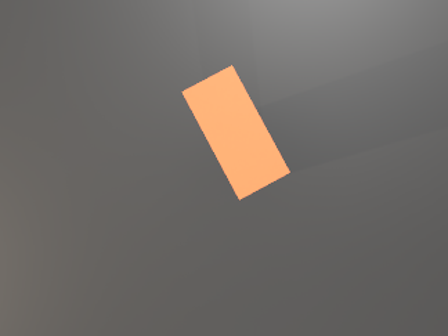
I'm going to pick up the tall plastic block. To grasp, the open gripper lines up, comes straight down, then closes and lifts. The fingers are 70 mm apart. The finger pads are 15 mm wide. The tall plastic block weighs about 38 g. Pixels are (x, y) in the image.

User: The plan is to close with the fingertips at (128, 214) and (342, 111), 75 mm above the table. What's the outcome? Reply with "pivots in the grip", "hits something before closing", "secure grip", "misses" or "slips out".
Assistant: secure grip
